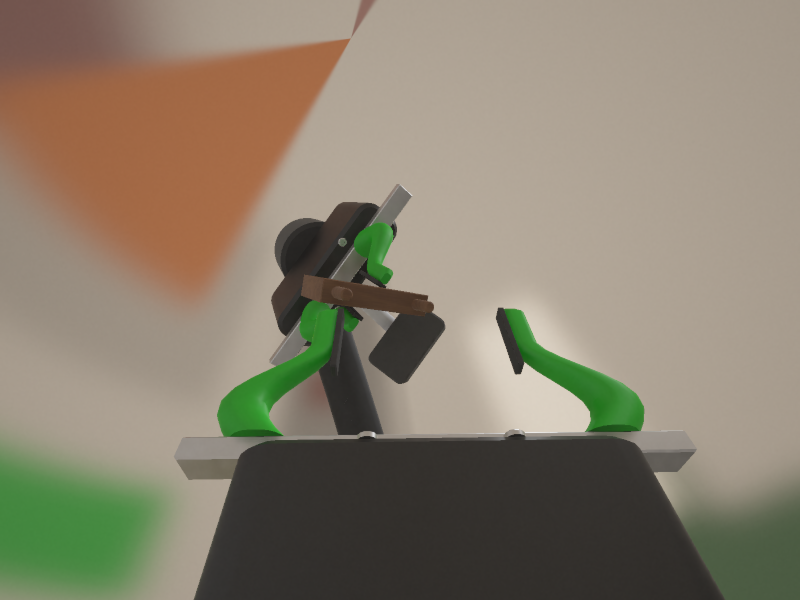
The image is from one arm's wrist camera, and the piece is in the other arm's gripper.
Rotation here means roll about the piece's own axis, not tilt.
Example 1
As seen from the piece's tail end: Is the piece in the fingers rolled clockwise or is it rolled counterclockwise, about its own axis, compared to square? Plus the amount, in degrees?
clockwise, 25 degrees

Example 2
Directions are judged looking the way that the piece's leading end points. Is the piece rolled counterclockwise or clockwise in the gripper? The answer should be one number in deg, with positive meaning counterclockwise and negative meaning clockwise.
-25
